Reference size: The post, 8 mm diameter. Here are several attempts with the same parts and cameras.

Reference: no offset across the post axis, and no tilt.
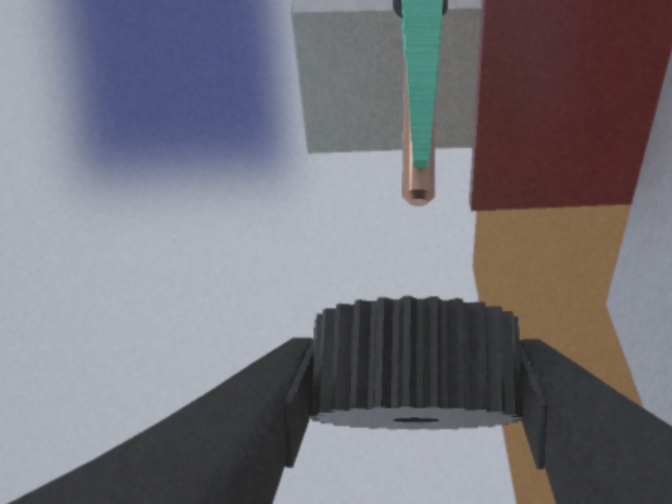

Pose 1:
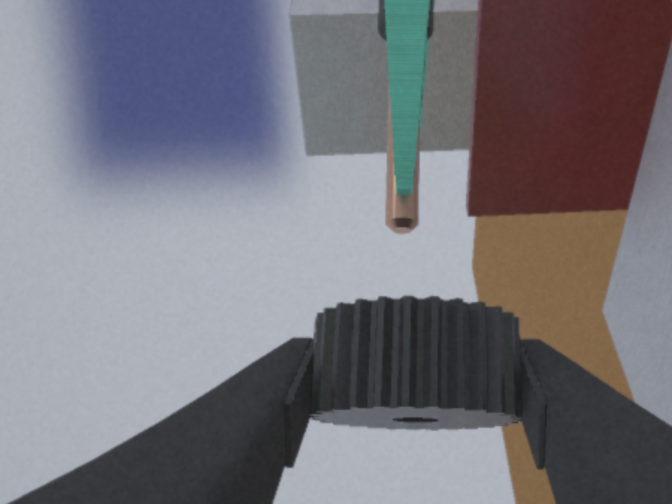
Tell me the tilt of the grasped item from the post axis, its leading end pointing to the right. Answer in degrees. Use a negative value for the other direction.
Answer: 1
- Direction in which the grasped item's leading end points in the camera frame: [0.01, -0.93, 0.37]

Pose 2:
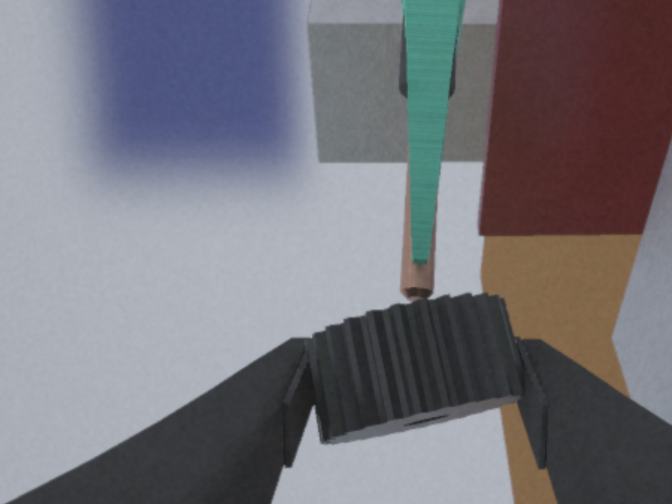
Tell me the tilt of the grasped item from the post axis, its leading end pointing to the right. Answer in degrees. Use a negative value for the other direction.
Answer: -15
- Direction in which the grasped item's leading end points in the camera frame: [-0.22, -0.92, 0.32]

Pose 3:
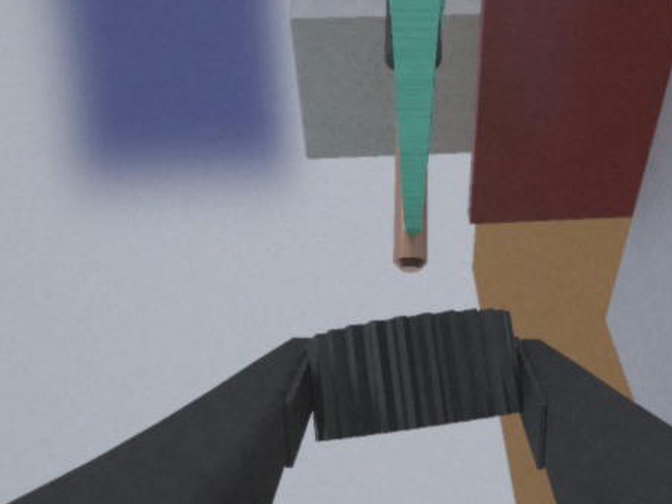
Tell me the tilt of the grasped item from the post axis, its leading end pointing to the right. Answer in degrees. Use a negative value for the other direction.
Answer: -8
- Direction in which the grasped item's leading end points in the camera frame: [-0.14, -0.96, 0.25]

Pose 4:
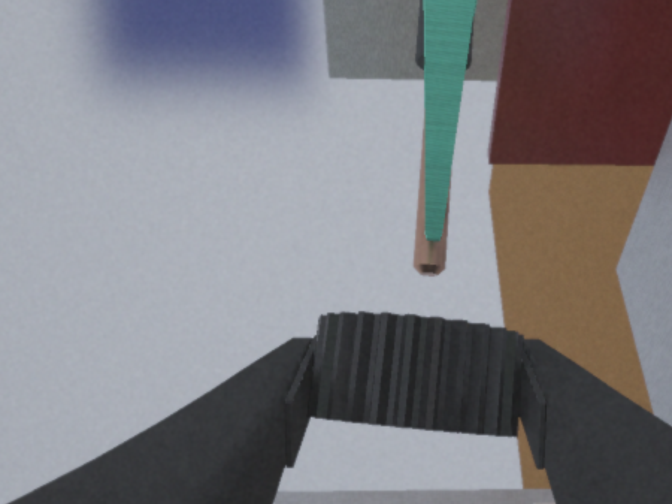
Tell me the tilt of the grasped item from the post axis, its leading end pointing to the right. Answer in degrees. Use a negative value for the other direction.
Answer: 1
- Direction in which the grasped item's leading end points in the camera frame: [0.09, -0.96, 0.26]

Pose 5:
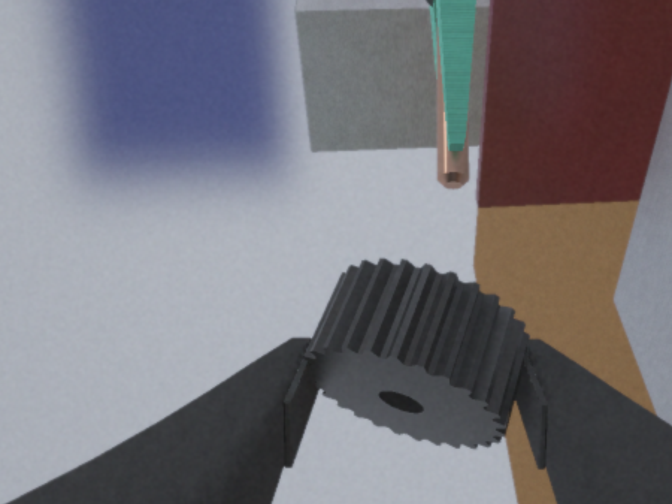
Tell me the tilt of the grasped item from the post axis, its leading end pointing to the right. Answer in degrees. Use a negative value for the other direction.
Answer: 18
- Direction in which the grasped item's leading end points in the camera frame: [0.31, -0.78, 0.54]

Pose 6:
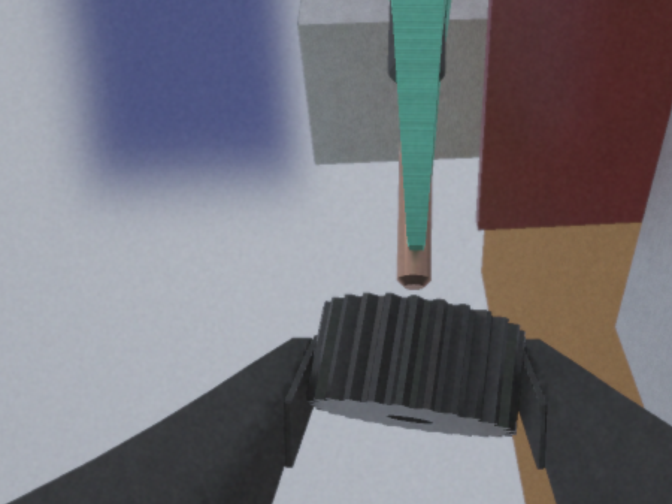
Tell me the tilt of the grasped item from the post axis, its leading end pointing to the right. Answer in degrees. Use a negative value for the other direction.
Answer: 8
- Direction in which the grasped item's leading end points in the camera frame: [0.14, -0.92, 0.36]

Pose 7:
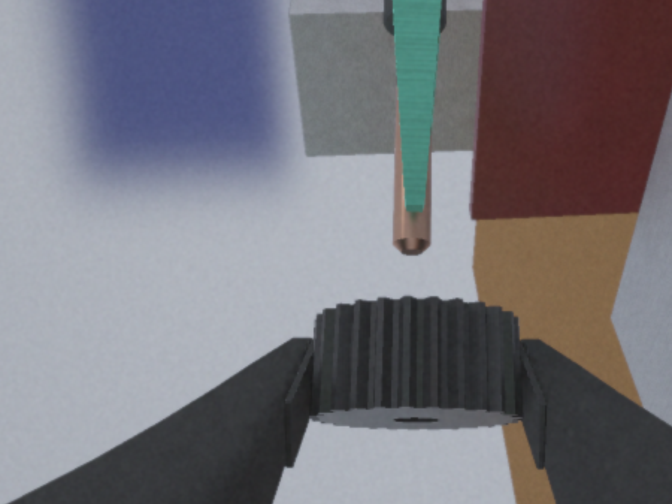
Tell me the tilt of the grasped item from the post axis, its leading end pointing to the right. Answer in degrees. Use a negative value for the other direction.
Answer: 0
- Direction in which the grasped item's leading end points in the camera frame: [0.00, -0.93, 0.37]
